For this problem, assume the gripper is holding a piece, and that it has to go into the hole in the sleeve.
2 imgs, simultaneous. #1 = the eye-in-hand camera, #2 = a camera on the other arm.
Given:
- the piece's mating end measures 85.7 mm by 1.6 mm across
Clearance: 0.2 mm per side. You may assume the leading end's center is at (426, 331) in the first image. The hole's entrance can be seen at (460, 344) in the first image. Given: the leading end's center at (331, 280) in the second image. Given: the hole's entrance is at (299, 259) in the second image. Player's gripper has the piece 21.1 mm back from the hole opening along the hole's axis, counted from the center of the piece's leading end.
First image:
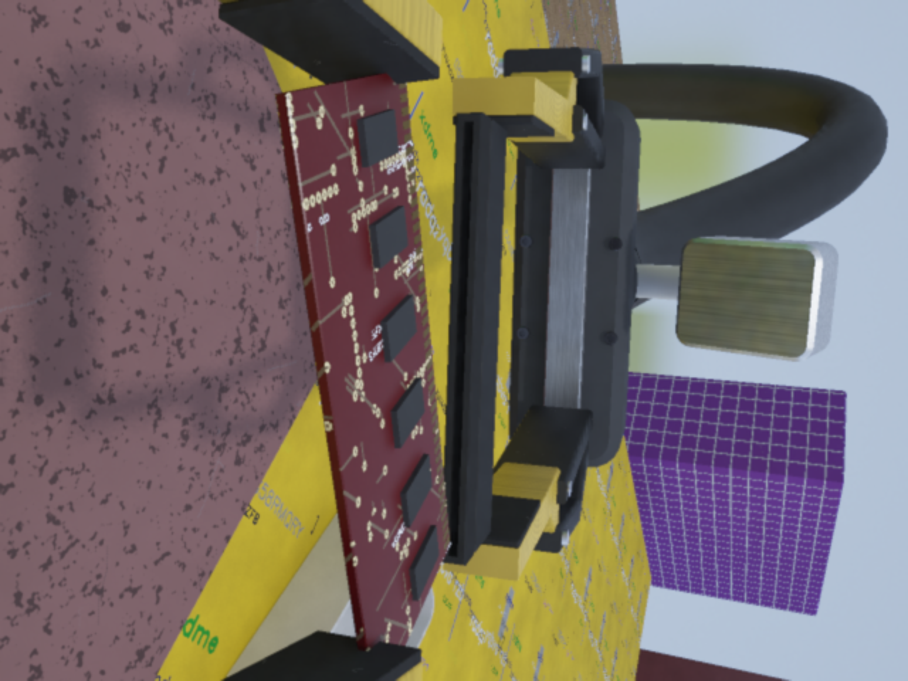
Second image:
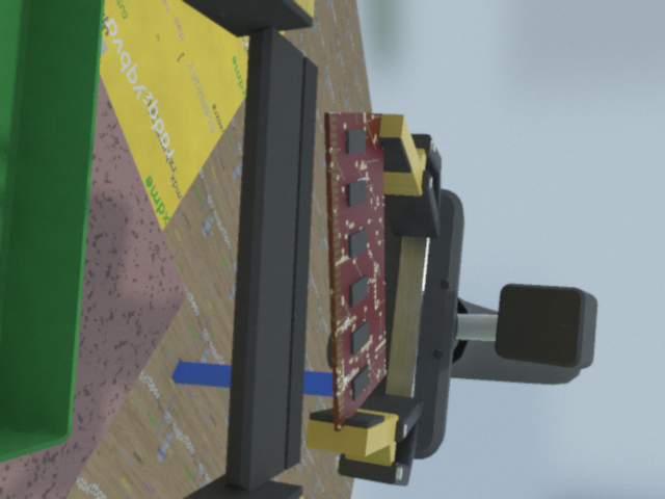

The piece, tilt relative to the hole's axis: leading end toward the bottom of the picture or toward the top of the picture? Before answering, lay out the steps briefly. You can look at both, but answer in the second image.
Leading end at (331, 280)
30 mm back along its center line: (370, 256)
If it were straight, that would be at (368, 284)
The difference has a component of 27.3 px toward the top of the picture
At about 3.27 px/mm, that's 27.3 / 3.27 = 8.3 mm
Its back end leans asin(8.3 / 30) = 16° that way, so its leading end points toward the bottom of the picture
Final answer: Down

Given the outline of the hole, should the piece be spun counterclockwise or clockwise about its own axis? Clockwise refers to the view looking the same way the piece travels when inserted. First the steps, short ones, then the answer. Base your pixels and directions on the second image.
Across its leading end, its midline runs from (326, 120) to (336, 425)
Matched to the hole, that would run from (320, 121) to (341, 425)
So it's rolled about 2° counterclockwise
Final answer: Clockwise
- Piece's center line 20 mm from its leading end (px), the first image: (388, 378)
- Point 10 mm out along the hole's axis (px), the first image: (446, 349)
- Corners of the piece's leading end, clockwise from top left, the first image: (397, 83), (407, 83), (449, 534), (441, 533)
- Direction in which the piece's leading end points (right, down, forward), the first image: [0.25, -0.36, 0.90]
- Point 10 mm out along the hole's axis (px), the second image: (317, 262)
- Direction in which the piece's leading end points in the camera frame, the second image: [-0.39, 0.20, -0.90]
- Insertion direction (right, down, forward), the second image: [-0.38, -0.08, -0.92]
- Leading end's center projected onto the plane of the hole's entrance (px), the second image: (296, 277)
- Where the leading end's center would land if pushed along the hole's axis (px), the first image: (458, 323)
